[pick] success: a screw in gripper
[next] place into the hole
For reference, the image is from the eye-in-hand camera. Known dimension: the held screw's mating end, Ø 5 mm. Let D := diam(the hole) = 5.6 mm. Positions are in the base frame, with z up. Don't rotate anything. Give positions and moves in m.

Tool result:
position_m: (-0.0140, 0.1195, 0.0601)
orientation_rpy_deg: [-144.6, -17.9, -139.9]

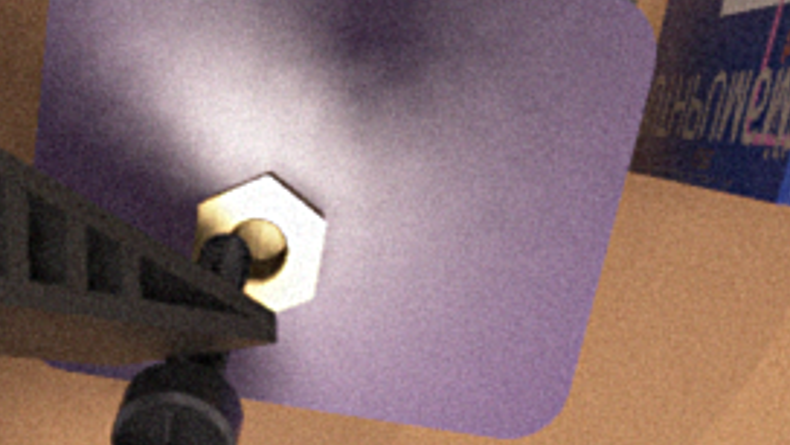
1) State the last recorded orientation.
[-144.6, -17.9, -139.9]

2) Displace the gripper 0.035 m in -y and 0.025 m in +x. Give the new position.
(0.0110, 0.0845, 0.0601)
